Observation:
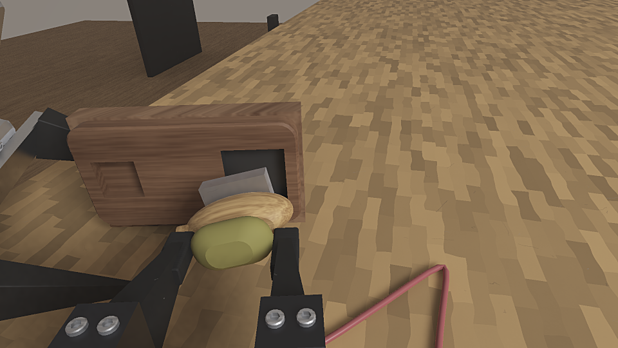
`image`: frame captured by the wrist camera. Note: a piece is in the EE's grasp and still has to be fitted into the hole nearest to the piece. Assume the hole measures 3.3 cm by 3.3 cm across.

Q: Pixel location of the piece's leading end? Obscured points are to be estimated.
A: (244, 200)

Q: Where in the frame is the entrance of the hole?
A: (255, 176)

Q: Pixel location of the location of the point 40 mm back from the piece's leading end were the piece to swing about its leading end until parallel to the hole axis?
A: (229, 262)

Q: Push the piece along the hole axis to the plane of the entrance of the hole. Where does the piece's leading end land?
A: (251, 175)

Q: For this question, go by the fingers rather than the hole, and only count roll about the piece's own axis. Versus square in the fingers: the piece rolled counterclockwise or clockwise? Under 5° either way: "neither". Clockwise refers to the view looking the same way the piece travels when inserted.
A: Counterclockwise

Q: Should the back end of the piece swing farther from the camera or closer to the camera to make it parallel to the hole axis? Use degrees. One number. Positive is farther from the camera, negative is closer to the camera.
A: 7

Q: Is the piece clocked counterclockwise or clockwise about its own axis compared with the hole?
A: Counterclockwise

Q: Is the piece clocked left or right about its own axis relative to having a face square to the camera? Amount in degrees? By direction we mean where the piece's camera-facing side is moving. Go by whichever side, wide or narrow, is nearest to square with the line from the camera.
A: Left, 32°

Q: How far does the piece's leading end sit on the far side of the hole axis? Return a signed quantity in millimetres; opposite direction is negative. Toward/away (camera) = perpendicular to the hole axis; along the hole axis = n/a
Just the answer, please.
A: -0.2
